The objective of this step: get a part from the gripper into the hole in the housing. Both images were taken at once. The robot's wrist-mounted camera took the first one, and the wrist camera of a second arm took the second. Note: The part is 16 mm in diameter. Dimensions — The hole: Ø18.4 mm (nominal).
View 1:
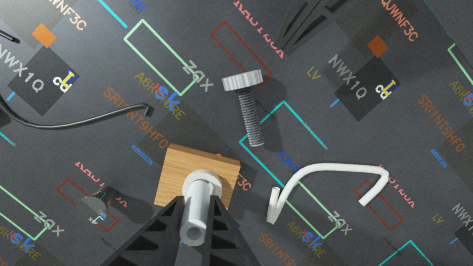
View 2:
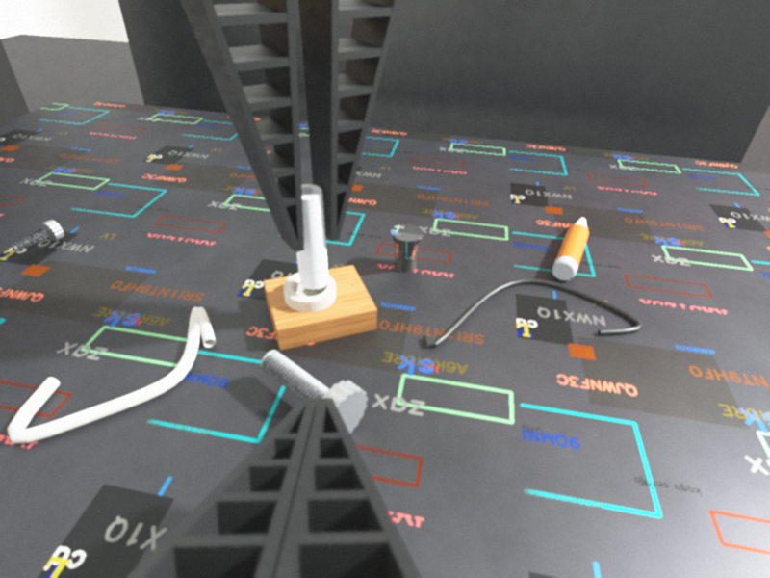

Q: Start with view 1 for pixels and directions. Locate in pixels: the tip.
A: [199, 190]
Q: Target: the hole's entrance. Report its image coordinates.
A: [202, 191]
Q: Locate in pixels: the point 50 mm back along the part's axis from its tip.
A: [194, 226]
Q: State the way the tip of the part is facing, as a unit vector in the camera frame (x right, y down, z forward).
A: [-0.08, -0.21, 0.98]
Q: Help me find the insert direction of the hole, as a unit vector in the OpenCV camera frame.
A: [-0.05, -0.22, 0.98]
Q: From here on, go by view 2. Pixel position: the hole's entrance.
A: [309, 285]
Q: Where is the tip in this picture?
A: [314, 280]
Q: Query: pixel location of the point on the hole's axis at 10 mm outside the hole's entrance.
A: [308, 271]
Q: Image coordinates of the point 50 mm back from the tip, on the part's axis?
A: [307, 203]
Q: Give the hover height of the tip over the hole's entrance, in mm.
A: 4.8 mm
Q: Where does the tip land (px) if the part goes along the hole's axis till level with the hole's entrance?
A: [314, 287]
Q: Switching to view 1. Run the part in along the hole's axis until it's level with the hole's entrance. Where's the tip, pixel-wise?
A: [199, 187]
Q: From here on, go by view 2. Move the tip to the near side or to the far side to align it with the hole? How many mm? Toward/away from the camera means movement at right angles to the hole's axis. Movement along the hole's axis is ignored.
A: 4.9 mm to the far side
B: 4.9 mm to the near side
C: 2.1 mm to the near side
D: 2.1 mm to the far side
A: D
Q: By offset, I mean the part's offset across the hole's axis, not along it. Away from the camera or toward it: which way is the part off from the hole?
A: toward
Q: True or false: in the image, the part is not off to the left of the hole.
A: True
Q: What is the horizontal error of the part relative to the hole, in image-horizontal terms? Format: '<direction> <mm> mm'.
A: right 2.9 mm
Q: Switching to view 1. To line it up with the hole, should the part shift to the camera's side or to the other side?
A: the other side
